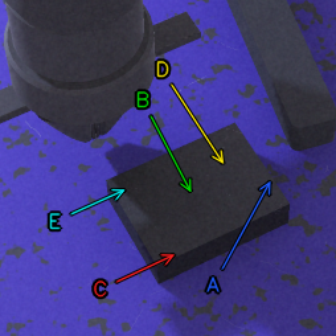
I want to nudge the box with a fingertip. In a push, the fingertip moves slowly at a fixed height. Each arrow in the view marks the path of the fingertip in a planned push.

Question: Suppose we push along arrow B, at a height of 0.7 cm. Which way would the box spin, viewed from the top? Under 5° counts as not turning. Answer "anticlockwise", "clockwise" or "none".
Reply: none
